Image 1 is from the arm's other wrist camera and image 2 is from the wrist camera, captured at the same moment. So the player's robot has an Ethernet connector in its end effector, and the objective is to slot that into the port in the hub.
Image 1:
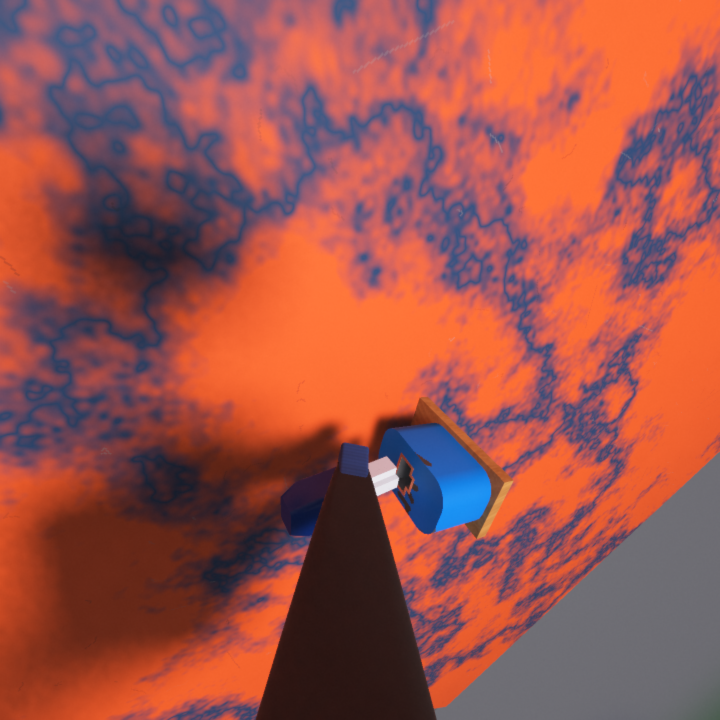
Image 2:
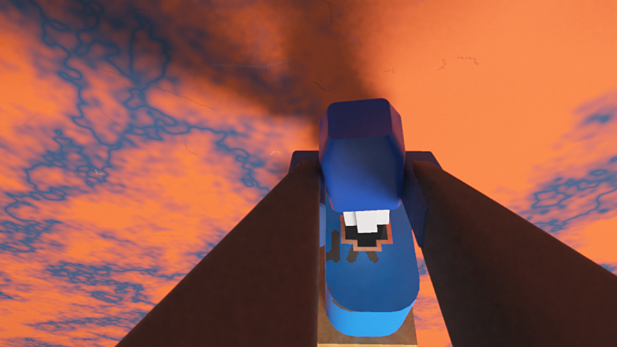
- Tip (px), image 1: (390, 472)
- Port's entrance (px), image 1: (402, 474)
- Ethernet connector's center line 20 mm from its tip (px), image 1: (345, 491)
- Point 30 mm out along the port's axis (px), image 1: (332, 488)
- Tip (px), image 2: (366, 214)
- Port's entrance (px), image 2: (365, 229)
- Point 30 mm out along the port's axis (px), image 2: (377, 163)
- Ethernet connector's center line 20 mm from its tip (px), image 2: (363, 178)
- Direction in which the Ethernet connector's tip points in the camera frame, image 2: [0.16, 0.51, 0.85]
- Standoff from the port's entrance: 5 mm
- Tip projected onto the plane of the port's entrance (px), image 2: (365, 222)
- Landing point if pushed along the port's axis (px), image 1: (399, 470)
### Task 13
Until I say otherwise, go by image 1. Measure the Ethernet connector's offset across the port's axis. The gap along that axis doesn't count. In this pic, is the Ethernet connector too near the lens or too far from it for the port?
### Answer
Too far
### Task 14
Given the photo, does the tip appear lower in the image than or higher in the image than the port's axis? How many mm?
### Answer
Higher, 2 mm
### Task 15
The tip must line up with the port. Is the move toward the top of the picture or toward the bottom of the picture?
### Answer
Down
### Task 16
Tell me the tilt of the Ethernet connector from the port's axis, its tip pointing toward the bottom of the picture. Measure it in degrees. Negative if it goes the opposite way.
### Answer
-10
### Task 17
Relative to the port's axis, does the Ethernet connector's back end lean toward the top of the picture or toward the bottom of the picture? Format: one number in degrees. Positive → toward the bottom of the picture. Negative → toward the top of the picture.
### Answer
10
